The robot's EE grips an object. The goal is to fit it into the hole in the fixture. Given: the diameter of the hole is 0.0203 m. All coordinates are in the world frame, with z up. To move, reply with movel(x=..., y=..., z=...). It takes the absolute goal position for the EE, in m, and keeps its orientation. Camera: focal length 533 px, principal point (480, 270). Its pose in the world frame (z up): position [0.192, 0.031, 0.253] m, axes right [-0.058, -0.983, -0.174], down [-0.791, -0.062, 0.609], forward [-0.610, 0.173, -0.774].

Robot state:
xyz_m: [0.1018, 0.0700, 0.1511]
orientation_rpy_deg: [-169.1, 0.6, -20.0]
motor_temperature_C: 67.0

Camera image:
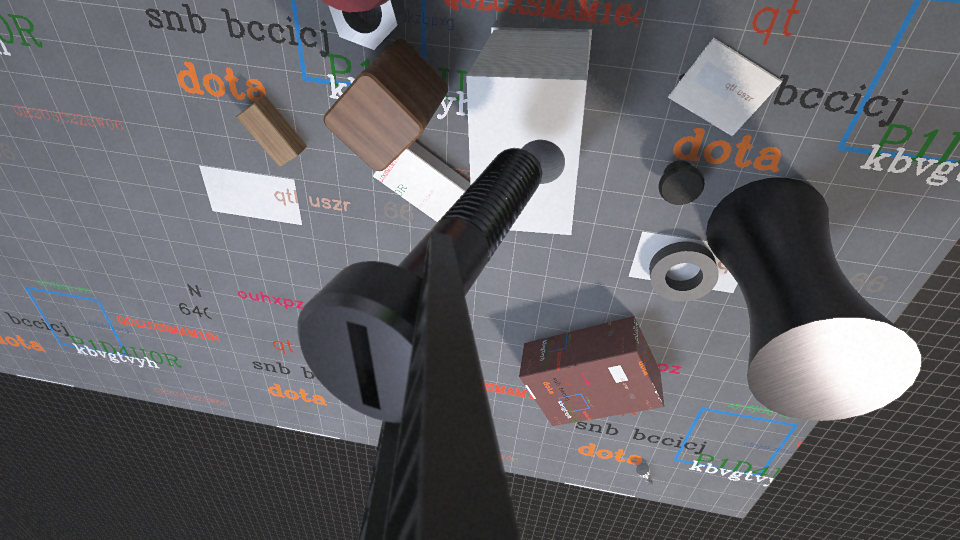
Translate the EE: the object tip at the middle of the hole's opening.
movel(x=0.0944, y=0.0633, z=0.1283)

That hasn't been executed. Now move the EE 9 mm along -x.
movel(x=0.0928, y=0.0700, z=0.1511)
